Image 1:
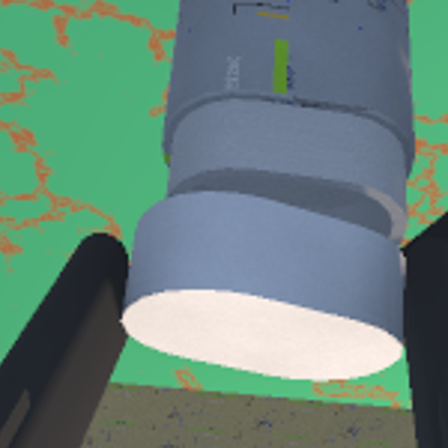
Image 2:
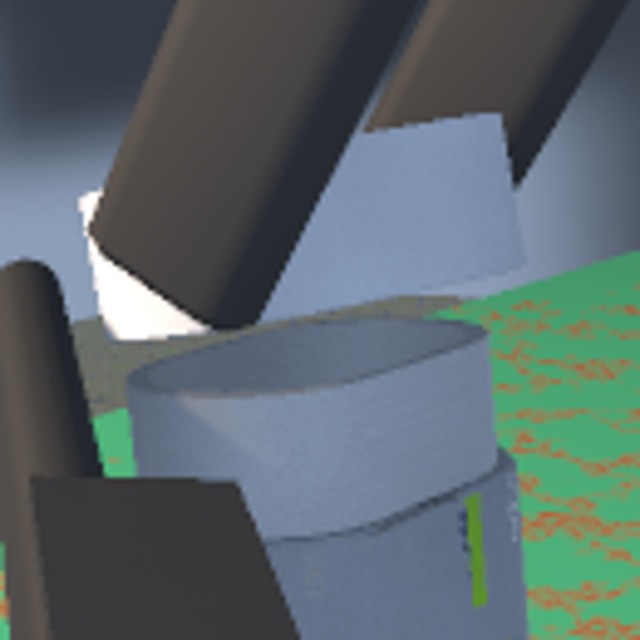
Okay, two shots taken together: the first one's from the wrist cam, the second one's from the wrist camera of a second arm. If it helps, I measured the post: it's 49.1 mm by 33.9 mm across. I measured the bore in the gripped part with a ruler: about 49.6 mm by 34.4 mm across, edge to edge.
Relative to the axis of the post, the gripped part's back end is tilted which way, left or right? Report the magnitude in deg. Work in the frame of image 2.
5° left
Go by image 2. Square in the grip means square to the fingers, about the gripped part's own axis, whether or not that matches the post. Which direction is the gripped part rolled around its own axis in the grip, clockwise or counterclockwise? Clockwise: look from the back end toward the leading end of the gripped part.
clockwise
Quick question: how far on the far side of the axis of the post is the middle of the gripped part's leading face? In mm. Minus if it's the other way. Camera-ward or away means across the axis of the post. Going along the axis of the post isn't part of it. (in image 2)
2.2
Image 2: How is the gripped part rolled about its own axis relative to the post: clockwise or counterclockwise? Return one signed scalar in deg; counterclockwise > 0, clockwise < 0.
-15
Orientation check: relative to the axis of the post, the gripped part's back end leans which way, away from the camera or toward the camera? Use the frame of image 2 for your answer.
away
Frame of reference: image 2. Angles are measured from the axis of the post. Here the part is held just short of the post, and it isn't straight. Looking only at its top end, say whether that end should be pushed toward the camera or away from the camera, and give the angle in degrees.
Toward the camera, 6°
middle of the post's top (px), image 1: [286, 225]
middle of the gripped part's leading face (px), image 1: [272, 250]
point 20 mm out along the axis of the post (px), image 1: [282, 311]
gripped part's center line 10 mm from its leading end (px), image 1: [268, 296]
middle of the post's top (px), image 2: [305, 353]
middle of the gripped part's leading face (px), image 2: [311, 303]
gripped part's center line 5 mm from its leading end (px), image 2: [304, 265]
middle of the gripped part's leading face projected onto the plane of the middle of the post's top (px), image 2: [315, 349]
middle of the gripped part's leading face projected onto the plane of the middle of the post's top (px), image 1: [273, 225]
